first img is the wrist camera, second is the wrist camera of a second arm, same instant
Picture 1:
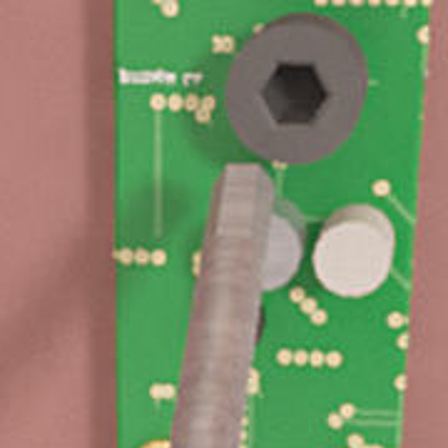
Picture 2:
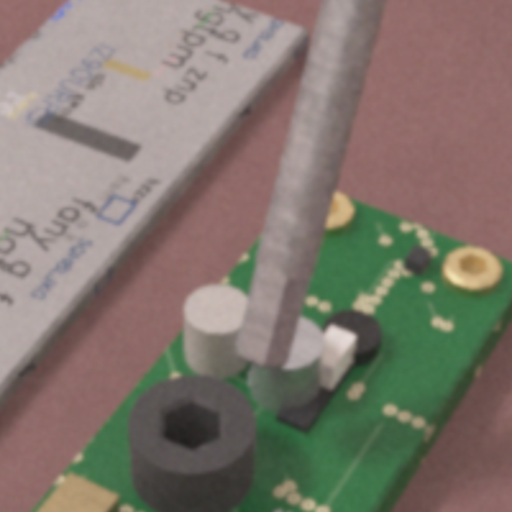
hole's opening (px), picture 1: [293, 95]
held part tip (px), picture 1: [244, 183]
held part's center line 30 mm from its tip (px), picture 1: [207, 423]
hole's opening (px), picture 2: [192, 422]
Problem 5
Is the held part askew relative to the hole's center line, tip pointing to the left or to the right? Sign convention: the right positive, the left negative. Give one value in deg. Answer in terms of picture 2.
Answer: -12.8
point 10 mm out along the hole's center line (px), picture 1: [282, 115]
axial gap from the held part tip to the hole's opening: 5.2 mm
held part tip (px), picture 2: [260, 357]
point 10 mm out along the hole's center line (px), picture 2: [191, 356]
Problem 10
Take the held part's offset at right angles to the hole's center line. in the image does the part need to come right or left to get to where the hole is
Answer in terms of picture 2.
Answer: left
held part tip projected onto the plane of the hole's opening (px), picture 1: [251, 171]
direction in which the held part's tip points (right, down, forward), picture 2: [-0.25, 0.90, 0.35]
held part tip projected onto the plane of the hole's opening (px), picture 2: [259, 391]
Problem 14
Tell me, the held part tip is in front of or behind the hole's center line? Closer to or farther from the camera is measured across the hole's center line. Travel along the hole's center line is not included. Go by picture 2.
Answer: behind
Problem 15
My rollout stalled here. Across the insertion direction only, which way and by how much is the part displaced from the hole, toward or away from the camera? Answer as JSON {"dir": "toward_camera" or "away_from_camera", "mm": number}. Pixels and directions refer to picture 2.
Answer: {"dir": "away_from_camera", "mm": 4.3}
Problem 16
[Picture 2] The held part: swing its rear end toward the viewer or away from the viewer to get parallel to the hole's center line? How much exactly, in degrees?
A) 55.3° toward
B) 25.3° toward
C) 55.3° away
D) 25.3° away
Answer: B
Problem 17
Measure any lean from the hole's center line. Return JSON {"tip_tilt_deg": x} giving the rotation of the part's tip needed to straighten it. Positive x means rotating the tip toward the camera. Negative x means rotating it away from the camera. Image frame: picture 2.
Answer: {"tip_tilt_deg": -25.3}
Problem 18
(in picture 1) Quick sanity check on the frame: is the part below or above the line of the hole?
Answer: Below
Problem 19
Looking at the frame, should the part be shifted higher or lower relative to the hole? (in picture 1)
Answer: Higher
